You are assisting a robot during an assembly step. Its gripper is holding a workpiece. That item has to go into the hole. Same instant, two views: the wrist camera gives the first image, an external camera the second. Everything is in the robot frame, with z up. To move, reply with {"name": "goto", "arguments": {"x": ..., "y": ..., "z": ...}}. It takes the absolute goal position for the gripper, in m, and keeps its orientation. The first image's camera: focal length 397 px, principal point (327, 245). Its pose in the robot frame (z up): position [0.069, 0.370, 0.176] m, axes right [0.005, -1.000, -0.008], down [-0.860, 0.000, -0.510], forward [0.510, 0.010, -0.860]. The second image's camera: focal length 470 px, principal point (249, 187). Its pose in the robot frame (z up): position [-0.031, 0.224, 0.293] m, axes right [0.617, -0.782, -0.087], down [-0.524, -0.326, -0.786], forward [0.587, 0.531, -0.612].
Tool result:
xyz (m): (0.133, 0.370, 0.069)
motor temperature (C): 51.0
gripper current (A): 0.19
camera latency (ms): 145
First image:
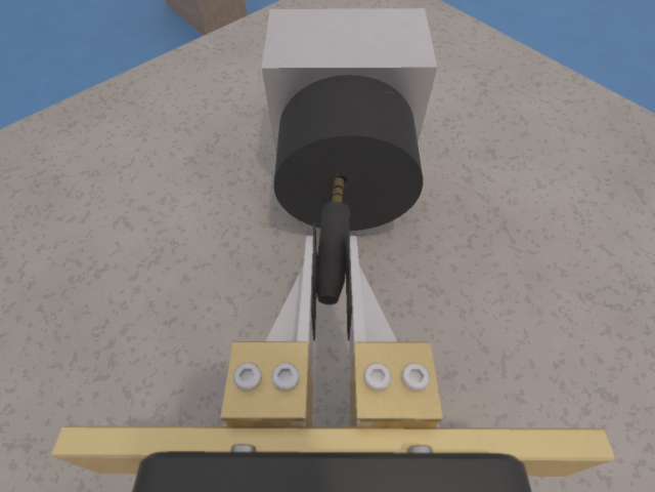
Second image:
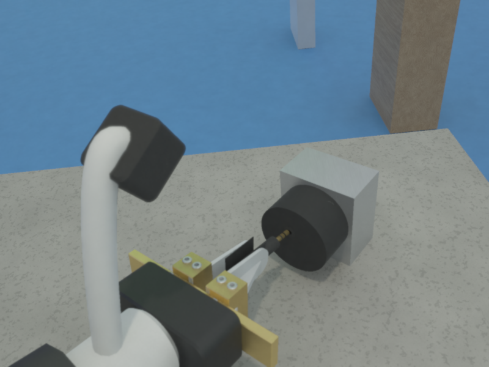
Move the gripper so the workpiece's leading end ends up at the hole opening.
{"name": "goto", "arguments": {"x": 0.133, "y": 0.369, "z": 0.069}}
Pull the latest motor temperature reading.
51.0 C
